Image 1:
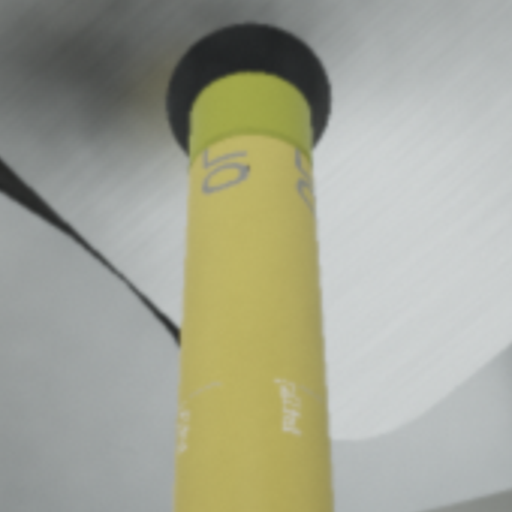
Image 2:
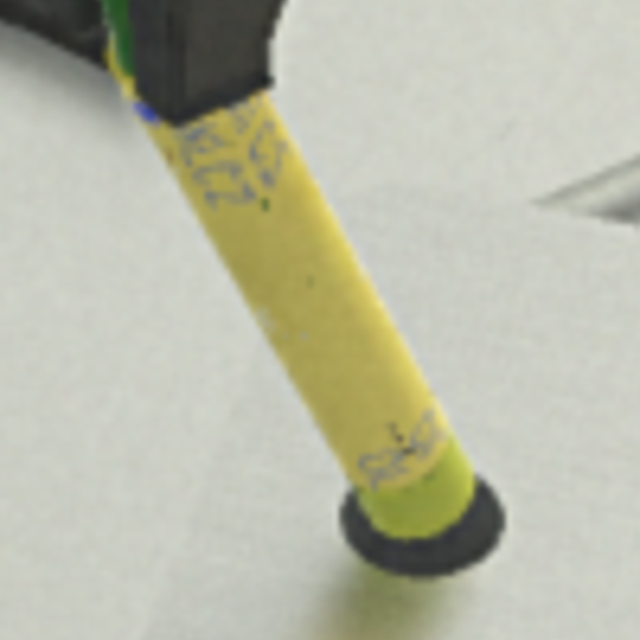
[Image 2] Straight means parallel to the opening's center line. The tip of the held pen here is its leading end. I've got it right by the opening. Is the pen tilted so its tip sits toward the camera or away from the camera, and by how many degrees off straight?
Tip away from the camera, 10°
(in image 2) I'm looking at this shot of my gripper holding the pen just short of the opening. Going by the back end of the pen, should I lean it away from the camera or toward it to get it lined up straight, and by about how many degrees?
Away from the camera, 10°
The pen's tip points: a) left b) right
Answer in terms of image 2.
b
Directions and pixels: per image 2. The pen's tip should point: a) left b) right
a
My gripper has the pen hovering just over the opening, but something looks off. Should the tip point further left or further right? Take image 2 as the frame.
Further left.
